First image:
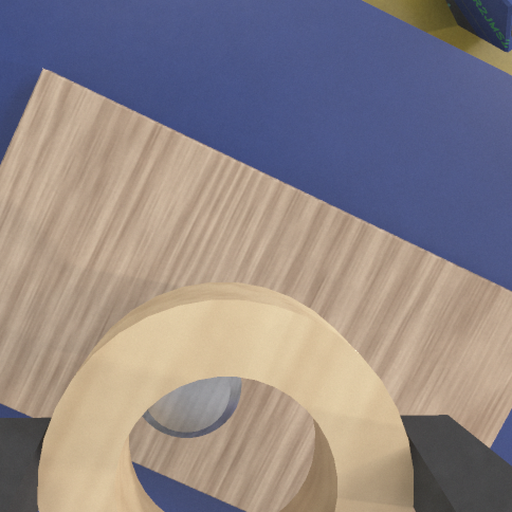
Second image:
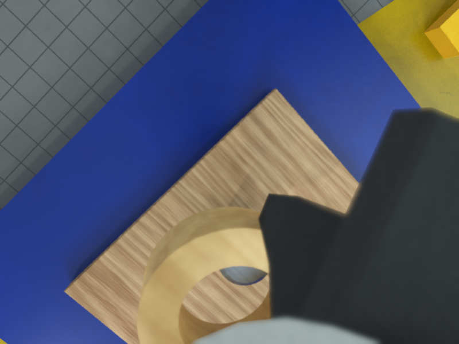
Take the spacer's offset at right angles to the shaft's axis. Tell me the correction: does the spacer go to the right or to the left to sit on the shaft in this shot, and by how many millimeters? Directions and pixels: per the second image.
To the right, 7.5 millimeters
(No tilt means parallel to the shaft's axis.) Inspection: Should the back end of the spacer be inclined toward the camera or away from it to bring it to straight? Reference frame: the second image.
The back end should be inclined 3° toward the camera.
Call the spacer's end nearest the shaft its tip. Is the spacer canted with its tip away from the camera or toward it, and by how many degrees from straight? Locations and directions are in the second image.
Tip toward the camera, 3°
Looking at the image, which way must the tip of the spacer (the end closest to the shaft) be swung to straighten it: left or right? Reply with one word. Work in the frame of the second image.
right
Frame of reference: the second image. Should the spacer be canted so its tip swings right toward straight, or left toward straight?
Right
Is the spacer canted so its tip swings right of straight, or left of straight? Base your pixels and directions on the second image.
Left
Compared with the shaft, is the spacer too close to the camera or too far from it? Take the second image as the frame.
Too far
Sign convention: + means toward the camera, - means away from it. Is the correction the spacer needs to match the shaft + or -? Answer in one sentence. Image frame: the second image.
The correction is +.
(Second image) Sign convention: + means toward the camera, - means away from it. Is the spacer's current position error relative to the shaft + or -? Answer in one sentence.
The error is -.
